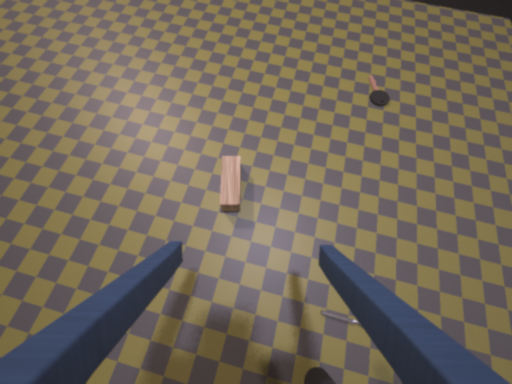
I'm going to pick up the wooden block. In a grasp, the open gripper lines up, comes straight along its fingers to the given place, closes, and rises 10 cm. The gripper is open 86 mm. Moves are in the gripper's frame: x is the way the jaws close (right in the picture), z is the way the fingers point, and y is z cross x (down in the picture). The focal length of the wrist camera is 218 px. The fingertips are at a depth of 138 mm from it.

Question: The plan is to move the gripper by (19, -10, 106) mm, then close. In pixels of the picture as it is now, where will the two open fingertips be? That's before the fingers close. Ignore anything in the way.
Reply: (230, 202) and (308, 204)

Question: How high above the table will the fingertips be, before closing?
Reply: 8 mm

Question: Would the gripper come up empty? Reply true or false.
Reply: true
